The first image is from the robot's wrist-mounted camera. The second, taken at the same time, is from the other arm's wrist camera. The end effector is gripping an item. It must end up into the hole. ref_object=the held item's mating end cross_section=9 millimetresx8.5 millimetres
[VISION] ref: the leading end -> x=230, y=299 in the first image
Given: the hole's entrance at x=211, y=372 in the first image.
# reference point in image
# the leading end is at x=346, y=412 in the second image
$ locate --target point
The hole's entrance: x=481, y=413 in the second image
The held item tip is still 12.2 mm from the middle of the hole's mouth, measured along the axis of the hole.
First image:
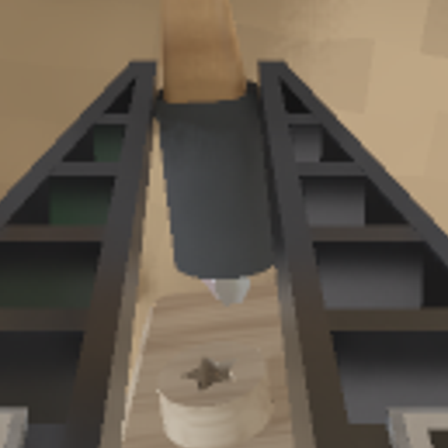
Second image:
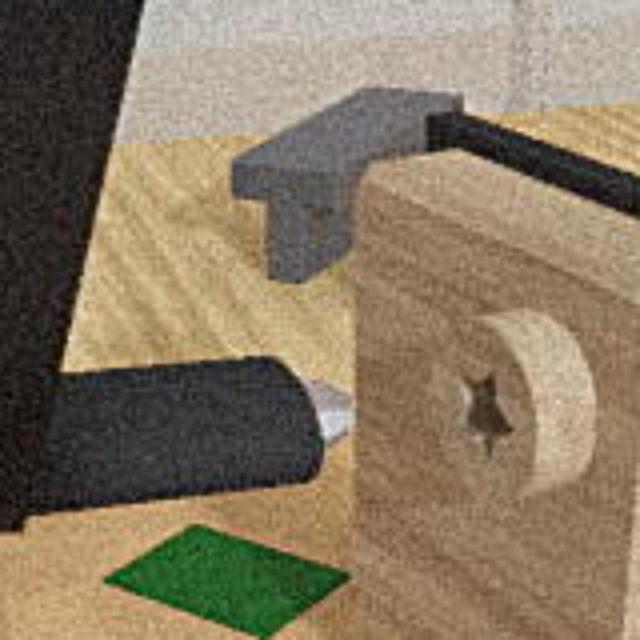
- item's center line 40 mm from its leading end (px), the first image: x=202, y=66
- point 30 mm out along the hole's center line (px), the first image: x=183, y=194
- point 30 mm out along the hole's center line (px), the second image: x=203, y=483
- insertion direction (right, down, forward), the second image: [0.85, -0.27, 0.45]
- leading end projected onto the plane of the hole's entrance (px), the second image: x=452, y=386
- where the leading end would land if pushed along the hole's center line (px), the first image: x=242, y=372

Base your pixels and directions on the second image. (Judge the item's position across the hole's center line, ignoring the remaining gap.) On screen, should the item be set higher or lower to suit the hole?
lower

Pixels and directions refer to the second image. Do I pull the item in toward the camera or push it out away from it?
Pull it in toward the camera, 4.1 mm.

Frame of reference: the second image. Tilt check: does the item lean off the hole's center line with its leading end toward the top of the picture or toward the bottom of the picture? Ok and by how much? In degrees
down, 7°

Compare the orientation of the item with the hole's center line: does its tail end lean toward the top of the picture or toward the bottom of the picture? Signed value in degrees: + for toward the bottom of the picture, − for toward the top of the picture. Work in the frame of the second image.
-7

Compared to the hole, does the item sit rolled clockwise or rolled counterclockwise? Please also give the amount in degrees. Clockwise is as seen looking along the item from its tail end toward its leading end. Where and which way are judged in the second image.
clockwise, 5°

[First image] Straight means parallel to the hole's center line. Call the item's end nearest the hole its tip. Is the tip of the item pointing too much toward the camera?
No

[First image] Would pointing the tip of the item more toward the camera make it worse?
No

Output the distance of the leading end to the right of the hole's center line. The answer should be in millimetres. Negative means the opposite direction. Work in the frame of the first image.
5.0
